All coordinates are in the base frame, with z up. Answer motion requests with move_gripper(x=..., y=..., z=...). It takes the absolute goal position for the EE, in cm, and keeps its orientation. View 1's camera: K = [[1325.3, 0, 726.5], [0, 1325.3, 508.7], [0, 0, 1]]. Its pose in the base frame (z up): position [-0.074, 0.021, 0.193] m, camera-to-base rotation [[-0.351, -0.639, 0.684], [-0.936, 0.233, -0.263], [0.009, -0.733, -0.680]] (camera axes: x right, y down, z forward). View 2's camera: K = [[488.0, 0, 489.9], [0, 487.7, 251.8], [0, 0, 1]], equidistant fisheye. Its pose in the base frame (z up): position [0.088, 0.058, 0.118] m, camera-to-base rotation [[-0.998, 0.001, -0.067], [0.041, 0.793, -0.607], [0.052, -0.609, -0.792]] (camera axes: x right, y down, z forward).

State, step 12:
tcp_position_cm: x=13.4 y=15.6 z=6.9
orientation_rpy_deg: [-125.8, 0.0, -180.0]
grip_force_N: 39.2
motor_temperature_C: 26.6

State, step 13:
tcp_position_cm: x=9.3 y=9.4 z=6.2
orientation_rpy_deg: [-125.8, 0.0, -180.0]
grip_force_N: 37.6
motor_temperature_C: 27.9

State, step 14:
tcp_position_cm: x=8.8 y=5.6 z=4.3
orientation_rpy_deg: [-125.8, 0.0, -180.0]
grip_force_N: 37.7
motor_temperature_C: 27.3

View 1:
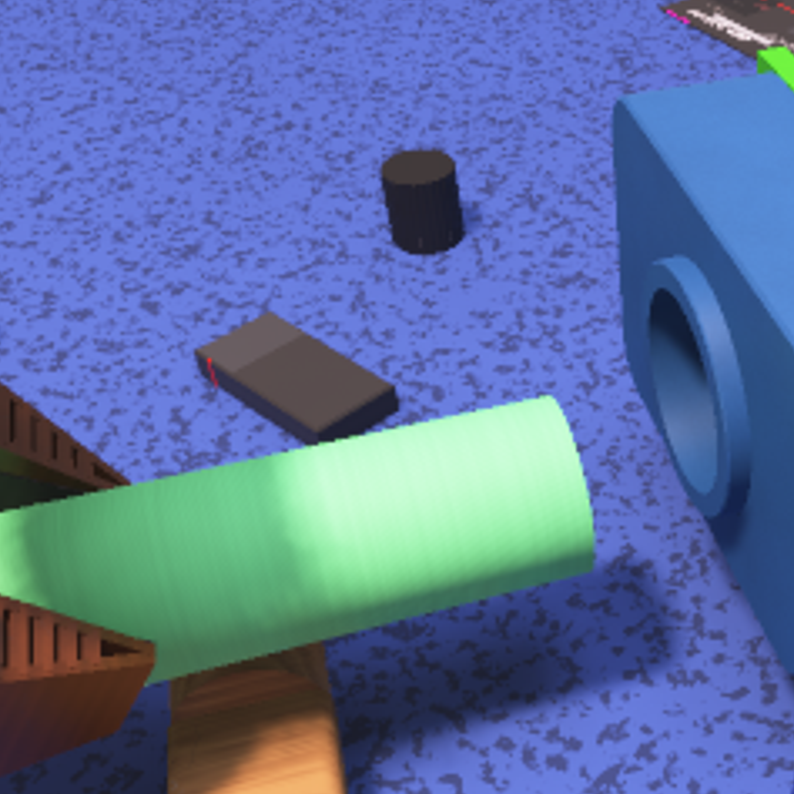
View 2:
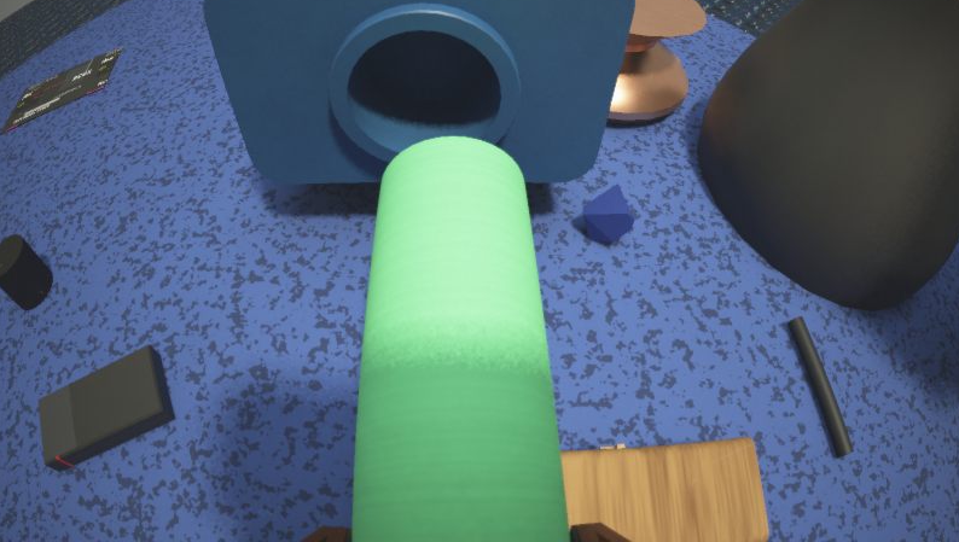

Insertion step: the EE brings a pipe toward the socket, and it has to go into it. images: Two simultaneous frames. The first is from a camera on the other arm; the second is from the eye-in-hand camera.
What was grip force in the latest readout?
37.7 N

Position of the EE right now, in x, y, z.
x=8.8 y=5.6 z=4.3
